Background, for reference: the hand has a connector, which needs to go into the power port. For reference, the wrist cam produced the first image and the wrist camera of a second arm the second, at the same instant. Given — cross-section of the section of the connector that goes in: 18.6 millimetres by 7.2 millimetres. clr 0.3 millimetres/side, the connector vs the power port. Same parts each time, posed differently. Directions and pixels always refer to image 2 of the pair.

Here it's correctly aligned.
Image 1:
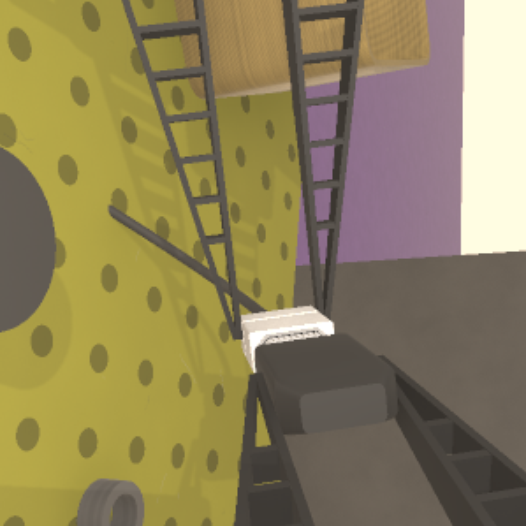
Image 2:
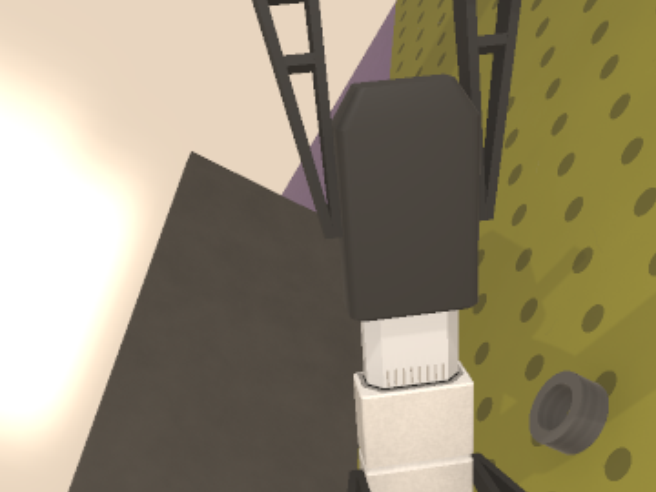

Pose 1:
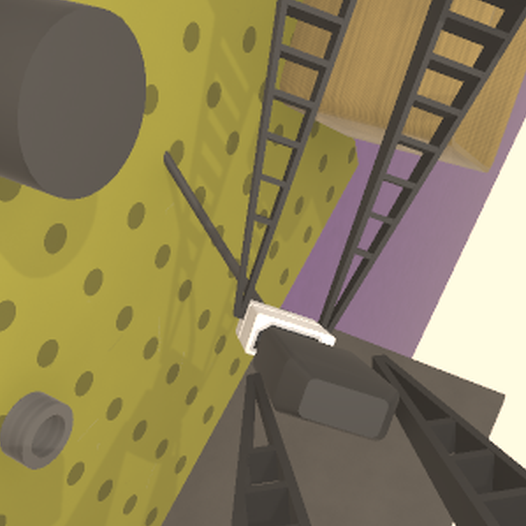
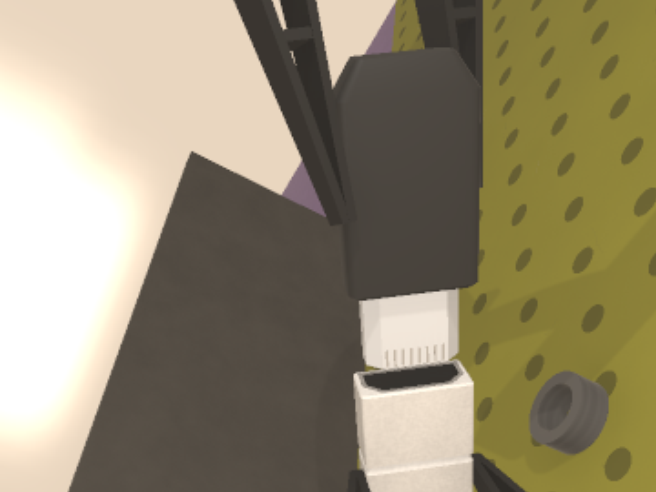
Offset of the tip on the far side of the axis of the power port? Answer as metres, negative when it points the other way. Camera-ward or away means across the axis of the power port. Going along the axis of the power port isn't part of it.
0.000

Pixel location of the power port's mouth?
(412, 377)

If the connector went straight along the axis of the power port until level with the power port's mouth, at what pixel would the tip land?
(412, 377)

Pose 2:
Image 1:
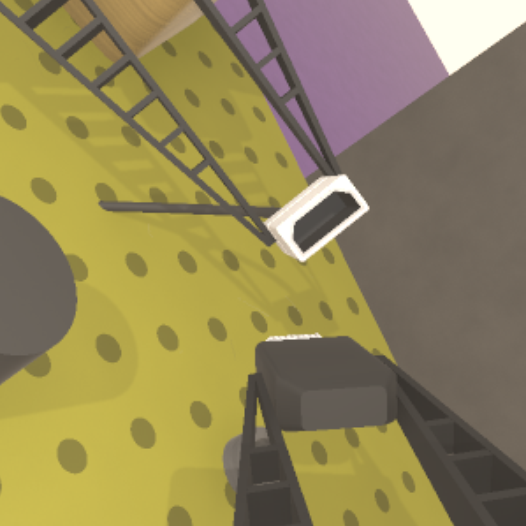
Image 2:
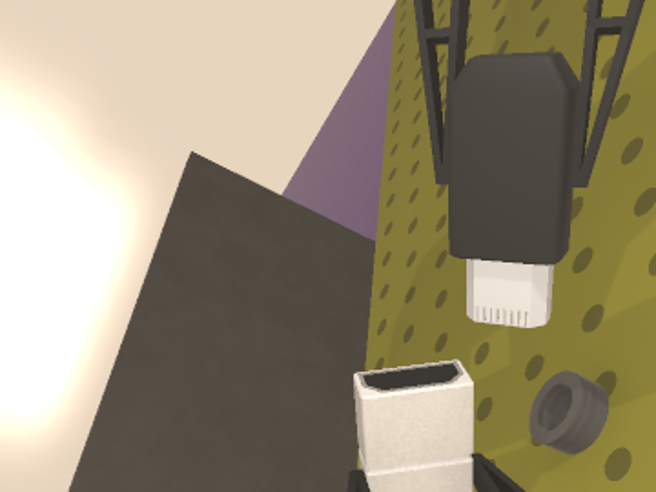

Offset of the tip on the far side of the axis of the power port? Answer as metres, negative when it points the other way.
0.029

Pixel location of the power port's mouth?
(412, 377)

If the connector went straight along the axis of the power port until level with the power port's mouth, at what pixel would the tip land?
(505, 320)

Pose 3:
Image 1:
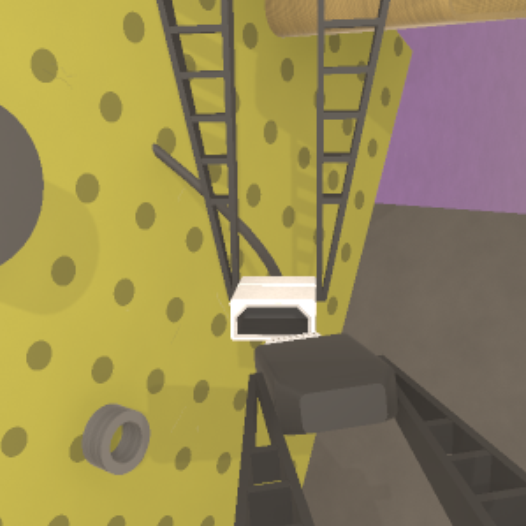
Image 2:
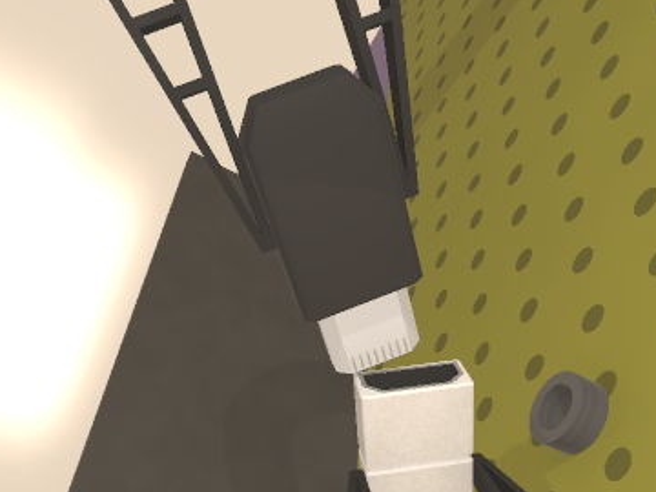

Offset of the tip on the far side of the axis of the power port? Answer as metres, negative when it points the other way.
0.006

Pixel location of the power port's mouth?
(412, 377)

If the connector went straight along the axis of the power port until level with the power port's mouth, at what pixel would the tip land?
(378, 367)

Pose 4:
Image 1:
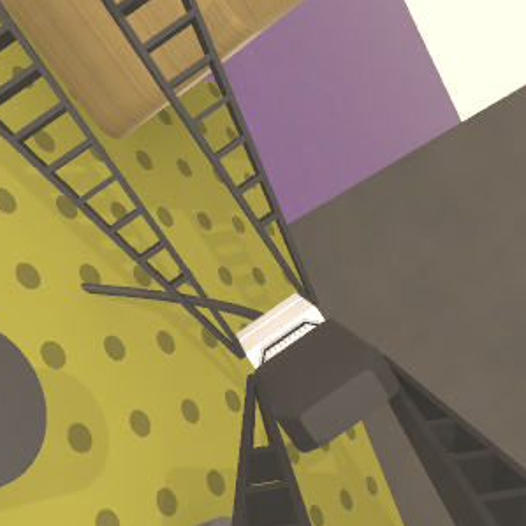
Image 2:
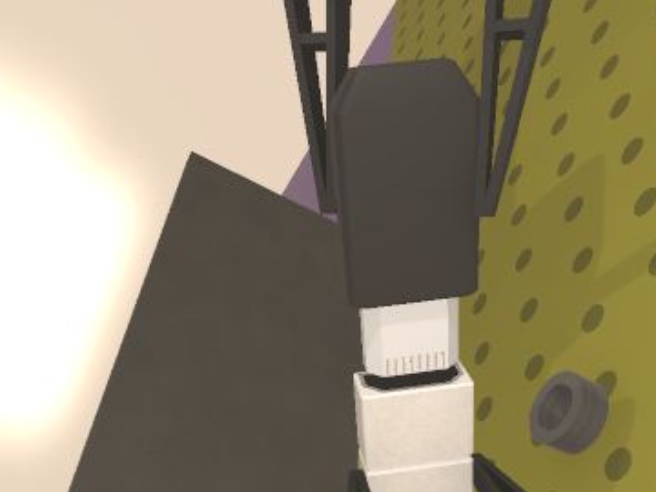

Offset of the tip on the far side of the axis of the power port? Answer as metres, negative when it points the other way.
0.000

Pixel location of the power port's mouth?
(412, 377)

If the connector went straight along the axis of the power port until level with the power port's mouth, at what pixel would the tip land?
(412, 377)
